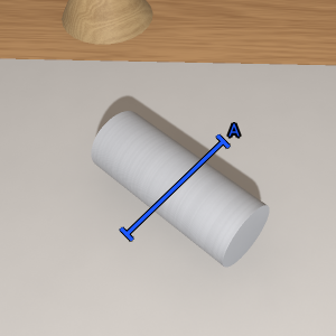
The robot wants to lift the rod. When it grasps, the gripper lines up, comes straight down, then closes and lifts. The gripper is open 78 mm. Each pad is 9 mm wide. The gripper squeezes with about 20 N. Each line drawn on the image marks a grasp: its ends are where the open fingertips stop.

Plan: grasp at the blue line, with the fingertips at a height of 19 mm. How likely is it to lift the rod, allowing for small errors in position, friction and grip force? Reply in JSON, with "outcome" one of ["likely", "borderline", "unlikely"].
{"outcome": "likely"}
